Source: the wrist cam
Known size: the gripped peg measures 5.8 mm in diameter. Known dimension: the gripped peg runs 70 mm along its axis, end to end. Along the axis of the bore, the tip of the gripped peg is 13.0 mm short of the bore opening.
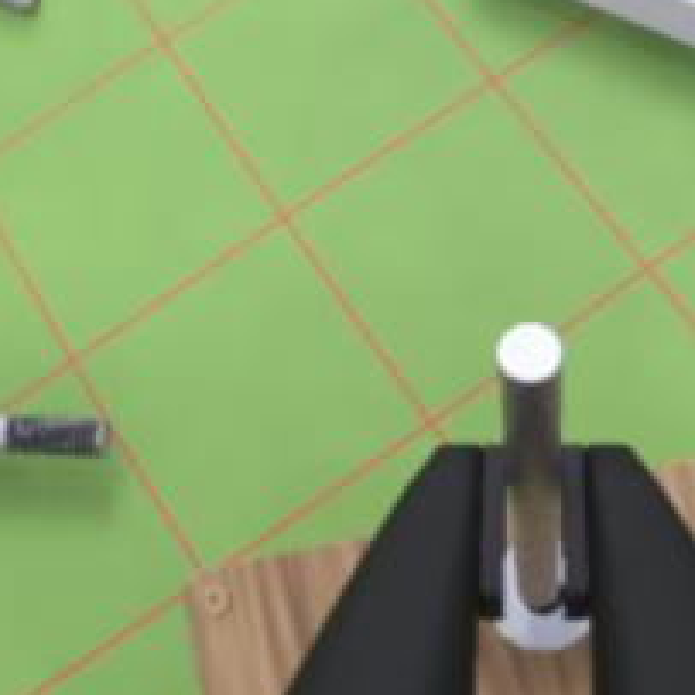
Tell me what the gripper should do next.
Tilt the gripped peg's upper end 11.5° toward the bottom of the picture, pivoting on its tip. Shift the gripped peg 0.8 mm to the right. Then push it straight in.
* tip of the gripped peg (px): (537, 587)
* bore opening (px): (543, 594)
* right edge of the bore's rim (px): (564, 594)
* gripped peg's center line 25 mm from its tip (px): (535, 526)
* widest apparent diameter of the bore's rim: 43 px
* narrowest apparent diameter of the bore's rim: 41 px
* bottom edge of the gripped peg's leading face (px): (537, 607)
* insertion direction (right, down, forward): [0.00, 0.38, 0.92]
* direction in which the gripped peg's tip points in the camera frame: [0.01, 0.56, 0.83]
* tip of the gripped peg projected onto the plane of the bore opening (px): (537, 595)
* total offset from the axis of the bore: 0.8 mm
